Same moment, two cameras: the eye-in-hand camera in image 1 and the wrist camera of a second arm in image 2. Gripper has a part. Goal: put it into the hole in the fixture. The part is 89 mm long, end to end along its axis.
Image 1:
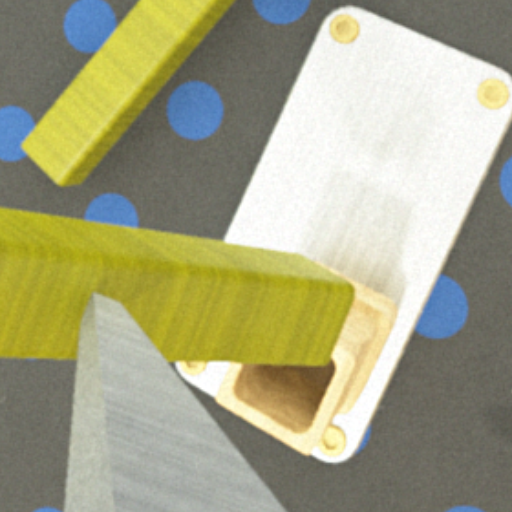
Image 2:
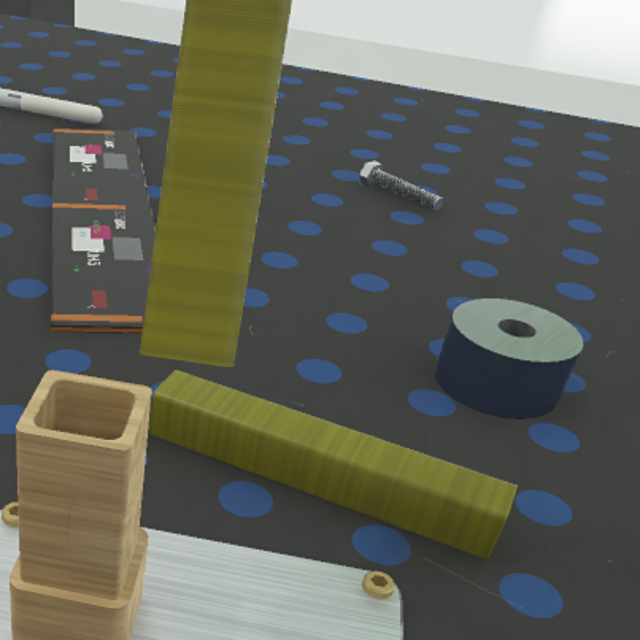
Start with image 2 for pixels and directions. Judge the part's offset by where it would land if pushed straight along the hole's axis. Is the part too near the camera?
Yes
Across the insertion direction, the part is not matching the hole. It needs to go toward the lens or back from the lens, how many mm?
Back from the lens, 2.7 mm.
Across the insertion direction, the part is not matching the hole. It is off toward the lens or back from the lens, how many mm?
Toward the lens, 2.7 mm.
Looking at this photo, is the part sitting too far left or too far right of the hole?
It's sitting too far right.
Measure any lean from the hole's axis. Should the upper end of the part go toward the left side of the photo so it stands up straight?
Yes
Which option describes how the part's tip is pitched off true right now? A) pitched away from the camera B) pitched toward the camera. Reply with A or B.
B
